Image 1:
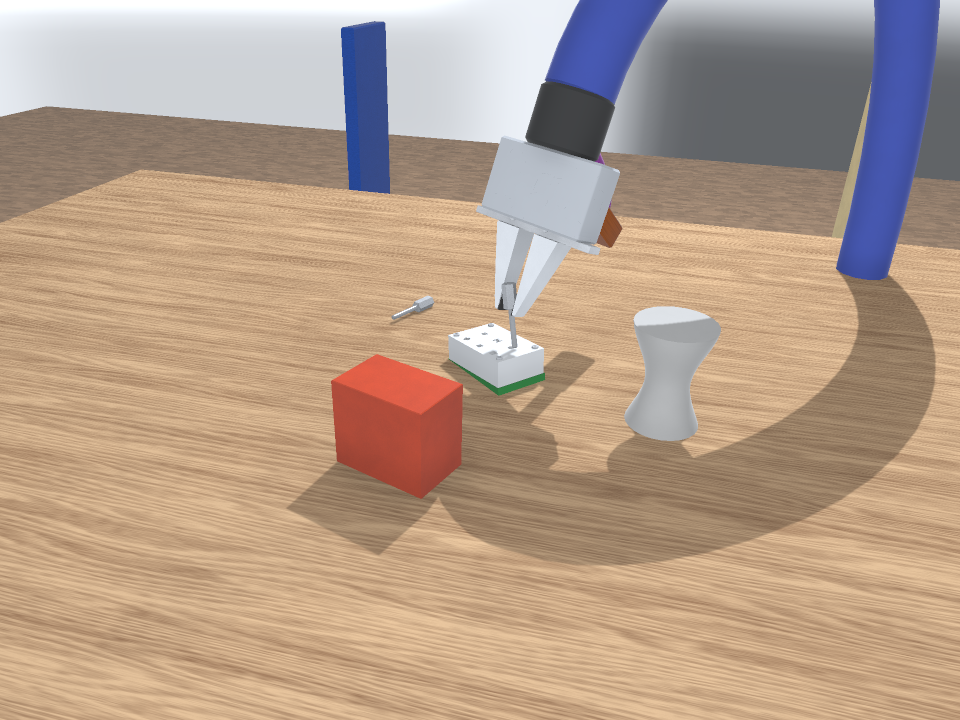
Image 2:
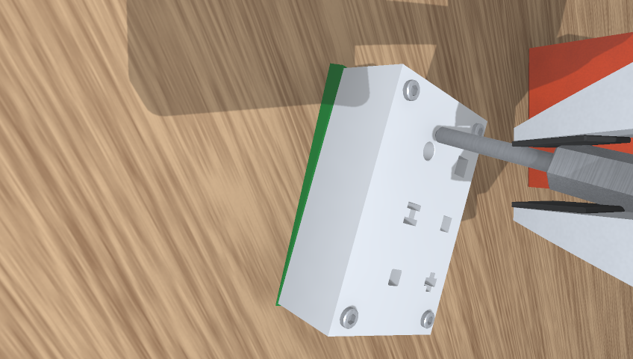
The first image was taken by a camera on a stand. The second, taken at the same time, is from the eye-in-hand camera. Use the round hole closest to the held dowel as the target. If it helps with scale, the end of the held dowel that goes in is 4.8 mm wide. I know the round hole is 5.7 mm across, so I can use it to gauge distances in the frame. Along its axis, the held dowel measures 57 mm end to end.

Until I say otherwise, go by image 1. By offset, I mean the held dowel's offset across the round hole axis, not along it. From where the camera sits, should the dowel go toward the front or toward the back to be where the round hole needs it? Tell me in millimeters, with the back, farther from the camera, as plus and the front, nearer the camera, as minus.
+4 mm
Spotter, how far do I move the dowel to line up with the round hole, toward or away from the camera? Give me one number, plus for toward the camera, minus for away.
-4 mm
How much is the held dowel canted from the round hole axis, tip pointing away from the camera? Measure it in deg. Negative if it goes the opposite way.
-6
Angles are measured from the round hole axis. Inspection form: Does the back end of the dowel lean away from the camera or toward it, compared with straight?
The back end leans 6° away from the camera.
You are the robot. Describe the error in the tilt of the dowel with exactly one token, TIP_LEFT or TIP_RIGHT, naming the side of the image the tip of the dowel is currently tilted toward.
TIP_RIGHT
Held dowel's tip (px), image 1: (514, 347)
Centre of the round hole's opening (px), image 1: (510, 347)
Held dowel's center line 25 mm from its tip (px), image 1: (512, 319)
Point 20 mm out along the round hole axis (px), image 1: (510, 326)
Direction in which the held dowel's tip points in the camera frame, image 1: [0.11, 0.95, 0.31]
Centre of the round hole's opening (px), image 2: (429, 151)
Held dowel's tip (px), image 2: (438, 134)
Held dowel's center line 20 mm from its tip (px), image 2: (499, 149)
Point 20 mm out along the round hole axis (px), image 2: (491, 158)
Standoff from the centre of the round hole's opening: 0.2 cm
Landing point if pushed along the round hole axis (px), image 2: (433, 133)
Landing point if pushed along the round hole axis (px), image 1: (514, 349)
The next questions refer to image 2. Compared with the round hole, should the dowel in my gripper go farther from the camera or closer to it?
It should go closer to the camera.
